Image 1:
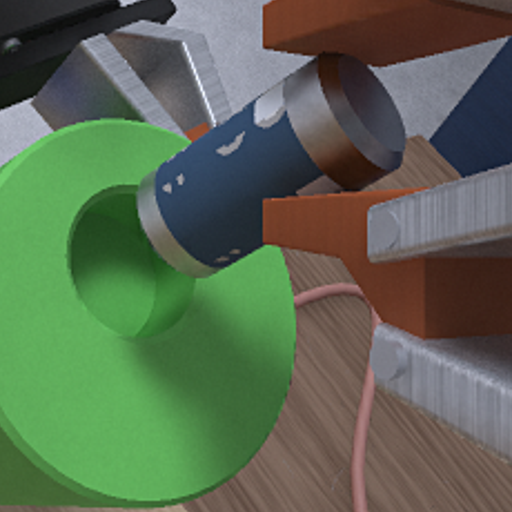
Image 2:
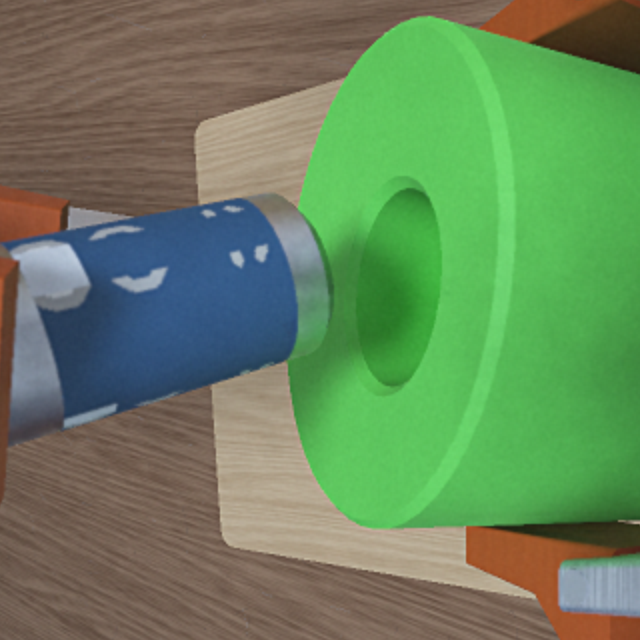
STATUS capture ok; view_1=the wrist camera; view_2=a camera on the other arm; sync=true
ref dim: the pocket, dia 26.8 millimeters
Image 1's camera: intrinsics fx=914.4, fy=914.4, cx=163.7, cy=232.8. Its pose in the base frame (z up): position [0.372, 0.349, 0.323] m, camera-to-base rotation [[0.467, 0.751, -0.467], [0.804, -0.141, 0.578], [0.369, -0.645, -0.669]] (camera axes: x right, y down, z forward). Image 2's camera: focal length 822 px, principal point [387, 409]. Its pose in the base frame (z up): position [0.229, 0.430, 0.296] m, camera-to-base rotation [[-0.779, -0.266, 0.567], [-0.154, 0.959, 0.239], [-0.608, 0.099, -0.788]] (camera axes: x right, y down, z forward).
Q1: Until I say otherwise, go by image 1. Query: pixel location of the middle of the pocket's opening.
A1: [139, 262]

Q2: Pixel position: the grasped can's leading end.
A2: [172, 229]

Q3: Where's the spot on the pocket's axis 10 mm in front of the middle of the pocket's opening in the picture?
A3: [169, 250]

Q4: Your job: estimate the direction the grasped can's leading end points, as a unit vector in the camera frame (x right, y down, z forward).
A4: [-0.69, 0.44, 0.57]

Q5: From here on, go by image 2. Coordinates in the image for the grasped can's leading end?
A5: [298, 272]

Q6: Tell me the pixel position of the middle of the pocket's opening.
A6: [387, 287]

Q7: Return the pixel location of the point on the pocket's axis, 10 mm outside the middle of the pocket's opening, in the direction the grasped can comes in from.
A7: [318, 279]

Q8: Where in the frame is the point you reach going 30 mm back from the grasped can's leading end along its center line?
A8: [54, 333]

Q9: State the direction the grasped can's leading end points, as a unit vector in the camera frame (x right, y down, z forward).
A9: [0.81, -0.30, 0.51]

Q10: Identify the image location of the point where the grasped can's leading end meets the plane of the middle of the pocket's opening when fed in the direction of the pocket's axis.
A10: [398, 283]

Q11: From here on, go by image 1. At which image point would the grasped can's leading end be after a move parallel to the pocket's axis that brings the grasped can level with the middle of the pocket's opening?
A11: [130, 247]

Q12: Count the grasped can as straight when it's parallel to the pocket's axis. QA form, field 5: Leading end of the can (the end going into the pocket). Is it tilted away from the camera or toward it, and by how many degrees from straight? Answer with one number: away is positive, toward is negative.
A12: -19°

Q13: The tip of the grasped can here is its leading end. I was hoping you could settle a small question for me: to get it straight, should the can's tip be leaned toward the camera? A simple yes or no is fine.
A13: No

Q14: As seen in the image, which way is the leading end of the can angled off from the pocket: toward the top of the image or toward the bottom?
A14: bottom

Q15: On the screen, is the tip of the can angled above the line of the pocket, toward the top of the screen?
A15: No

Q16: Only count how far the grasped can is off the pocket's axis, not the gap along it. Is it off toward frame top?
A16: Yes

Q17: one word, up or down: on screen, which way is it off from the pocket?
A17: up

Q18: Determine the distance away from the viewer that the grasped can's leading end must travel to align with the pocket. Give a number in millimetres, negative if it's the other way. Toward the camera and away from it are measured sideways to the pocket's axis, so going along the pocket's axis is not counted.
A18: 0.5

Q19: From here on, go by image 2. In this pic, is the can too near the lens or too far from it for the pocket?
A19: Too near

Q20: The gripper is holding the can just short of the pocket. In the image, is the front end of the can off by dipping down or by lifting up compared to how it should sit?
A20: up
